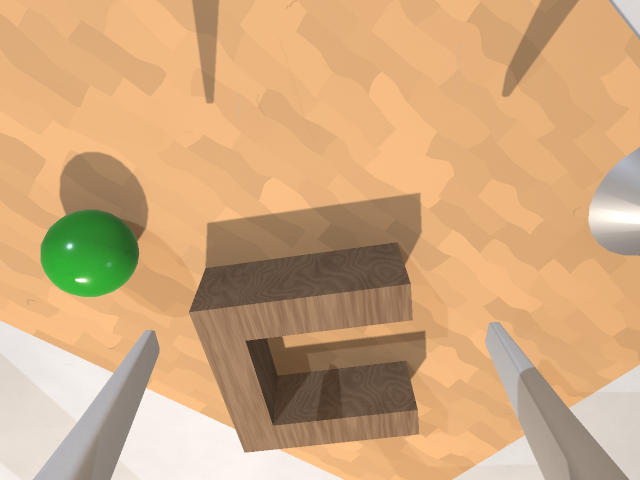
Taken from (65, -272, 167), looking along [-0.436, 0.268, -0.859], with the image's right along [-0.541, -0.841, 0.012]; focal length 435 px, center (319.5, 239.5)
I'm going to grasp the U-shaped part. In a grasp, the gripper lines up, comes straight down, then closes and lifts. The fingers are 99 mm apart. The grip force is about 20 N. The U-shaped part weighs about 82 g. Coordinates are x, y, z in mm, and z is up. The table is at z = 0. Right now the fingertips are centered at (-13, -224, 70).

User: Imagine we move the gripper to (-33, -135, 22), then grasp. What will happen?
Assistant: It's held firmly, and lifts cleanly.

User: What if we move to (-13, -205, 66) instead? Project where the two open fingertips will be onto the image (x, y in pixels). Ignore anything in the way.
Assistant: (116, 357) and (427, 349)

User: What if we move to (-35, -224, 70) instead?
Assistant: (205, 382) and (512, 375)
